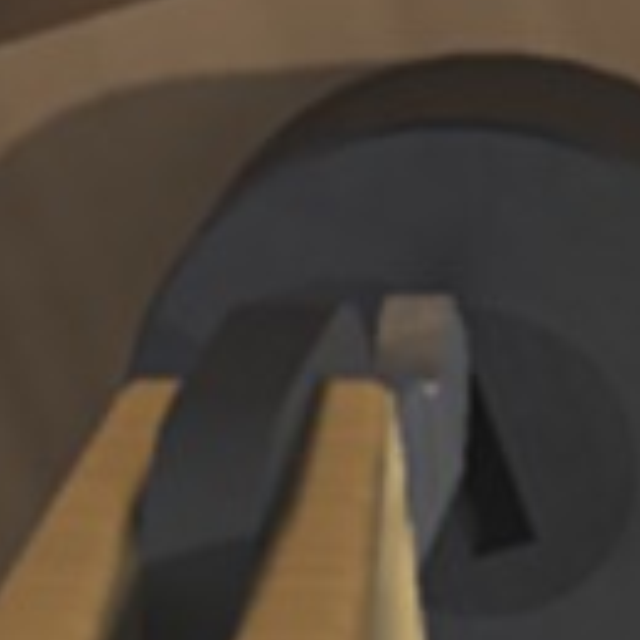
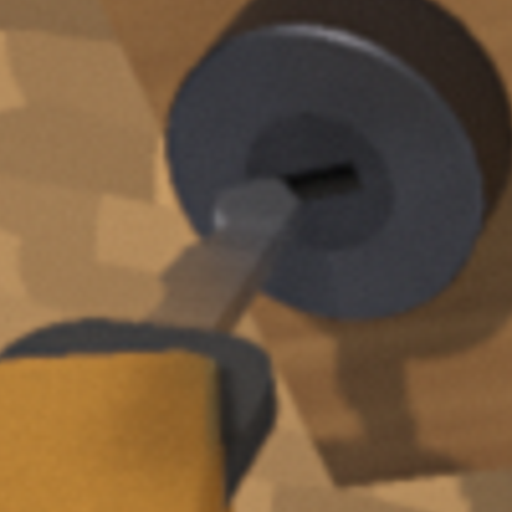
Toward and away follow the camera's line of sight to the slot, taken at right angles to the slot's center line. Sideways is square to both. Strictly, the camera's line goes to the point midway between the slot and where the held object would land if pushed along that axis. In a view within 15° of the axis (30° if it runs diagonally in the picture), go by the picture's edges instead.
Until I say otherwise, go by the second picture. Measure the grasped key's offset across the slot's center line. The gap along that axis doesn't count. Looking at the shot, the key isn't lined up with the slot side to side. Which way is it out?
Left

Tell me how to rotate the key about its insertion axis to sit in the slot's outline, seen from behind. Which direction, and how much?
Counterclockwise, 17 degrees

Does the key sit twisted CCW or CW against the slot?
It sits twisted 17° CW.

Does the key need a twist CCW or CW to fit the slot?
It needs a 17° twist CCW.

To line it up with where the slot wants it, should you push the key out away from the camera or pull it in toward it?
Pull in
